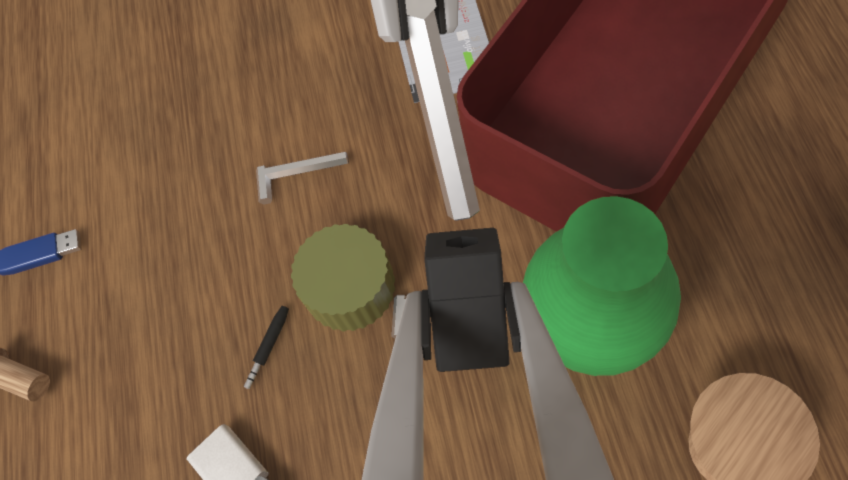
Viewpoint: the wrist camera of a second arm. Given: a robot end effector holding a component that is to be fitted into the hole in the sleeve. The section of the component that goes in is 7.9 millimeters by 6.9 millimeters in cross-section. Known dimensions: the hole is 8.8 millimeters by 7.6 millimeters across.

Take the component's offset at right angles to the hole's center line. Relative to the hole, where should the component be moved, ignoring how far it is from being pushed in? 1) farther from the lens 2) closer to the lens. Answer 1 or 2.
2
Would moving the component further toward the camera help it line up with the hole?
Yes
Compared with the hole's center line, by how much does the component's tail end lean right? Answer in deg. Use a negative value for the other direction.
-8
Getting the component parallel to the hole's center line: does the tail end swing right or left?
right
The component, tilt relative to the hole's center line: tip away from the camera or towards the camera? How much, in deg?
4° away
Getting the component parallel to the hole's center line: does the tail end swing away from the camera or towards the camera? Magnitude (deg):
4° away
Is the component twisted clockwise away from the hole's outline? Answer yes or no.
No
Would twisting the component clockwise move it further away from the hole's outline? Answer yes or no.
No
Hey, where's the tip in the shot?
[464, 214]
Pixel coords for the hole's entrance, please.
[461, 241]
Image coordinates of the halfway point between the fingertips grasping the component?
[420, 37]
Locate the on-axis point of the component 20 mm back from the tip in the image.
[445, 135]
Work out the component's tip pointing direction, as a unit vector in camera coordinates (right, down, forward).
[0.23, 0.90, 0.37]
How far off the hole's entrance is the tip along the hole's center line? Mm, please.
6.3 mm
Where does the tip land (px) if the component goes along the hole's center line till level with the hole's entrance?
[466, 239]
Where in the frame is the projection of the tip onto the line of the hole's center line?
[459, 217]
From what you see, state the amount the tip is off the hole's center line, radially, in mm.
1.9
